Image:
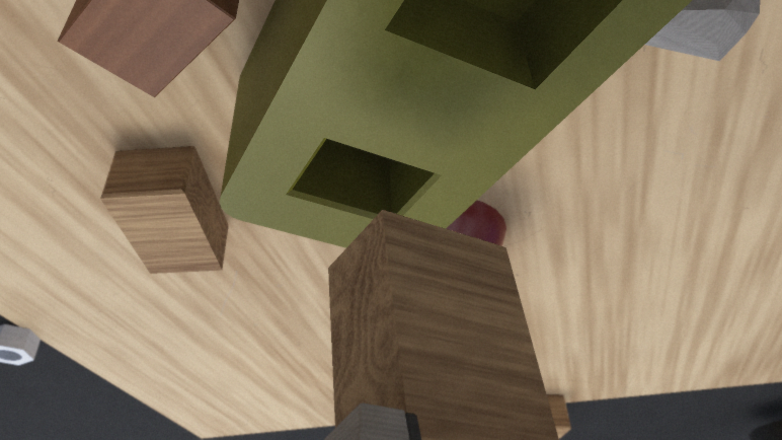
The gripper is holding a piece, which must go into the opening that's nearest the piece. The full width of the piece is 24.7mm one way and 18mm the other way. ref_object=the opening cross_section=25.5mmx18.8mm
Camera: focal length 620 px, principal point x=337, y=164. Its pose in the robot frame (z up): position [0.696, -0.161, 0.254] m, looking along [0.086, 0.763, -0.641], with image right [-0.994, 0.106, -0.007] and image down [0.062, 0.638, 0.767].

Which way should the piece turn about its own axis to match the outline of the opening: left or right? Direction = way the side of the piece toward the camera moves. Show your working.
Across its tip, its midline runs from x=358, y=237 to x=468, y=267
Matched to the opening, that would run from x=356, y=239 to x=470, y=266
So it's rolled about 3° right
Final answer: Left

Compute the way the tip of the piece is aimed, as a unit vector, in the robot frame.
[0.06, 0.03, -1.00]

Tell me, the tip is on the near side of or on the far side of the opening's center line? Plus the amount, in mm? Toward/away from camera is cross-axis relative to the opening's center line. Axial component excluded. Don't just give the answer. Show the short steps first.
Tip at x=415, y=253, opening at x=362, y=185
Gap along the axis ≈ 26.3 mm
Pushed straight in, it lands at x=405, y=140
Its miss has a component of 42.8 px to the near side
Scale that way ≈ 3.07 px/mm
Offset = 42.8 / 3.07 = 13.9 mm
Final answer: Near side, 13.9 mm

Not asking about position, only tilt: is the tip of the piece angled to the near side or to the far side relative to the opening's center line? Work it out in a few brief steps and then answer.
If it were straight, the piece would be seen about 58° from end-on
It's seen about 57° from end-on
Its tail end leans 58 - 57 = 1° to the near side, so its tip points to the far side
Final answer: Far side

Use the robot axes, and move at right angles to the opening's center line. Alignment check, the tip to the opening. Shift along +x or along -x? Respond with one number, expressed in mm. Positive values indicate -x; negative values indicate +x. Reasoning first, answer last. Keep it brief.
Move right ≈ -9.6 mm, along [-1.00, 0.02, 0.00]
Move to the far side ≈ 13.9 mm, along [0.02, 1.00, 0.00]
x: -9.6 × -1.0 + 13.9 × 0.02 = 9.9 mm
Final answer: -9.9

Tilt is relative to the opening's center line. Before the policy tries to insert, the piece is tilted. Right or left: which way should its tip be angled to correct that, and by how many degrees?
Right, 3 degrees

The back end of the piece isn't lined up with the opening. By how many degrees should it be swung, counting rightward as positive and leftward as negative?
-3°

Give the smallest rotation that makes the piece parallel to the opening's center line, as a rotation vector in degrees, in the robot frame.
[-2, 3, 0]

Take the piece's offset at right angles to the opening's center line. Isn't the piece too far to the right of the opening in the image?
Yes

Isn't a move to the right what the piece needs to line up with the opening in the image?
No
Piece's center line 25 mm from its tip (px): x=438, y=397
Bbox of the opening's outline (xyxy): [291, 142, 435, 221]
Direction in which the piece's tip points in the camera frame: [-0.05, -0.74, 0.67]
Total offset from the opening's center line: 16.9 mm
